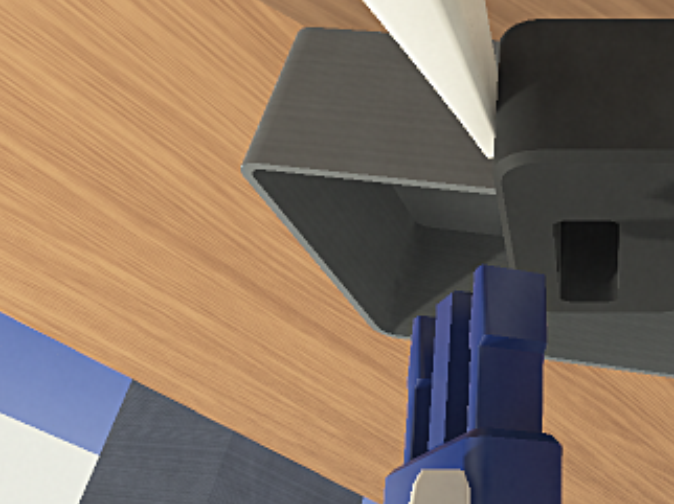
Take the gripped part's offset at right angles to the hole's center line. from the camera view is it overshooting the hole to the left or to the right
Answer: to the left

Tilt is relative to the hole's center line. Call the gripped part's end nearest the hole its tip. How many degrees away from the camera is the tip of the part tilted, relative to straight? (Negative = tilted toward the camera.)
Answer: -5°

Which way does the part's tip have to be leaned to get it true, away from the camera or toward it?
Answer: Away

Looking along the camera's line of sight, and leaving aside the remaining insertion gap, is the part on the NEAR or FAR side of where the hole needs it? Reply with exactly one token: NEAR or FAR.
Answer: NEAR

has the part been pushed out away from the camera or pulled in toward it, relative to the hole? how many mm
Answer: pulled in toward the camera, 17.6 mm
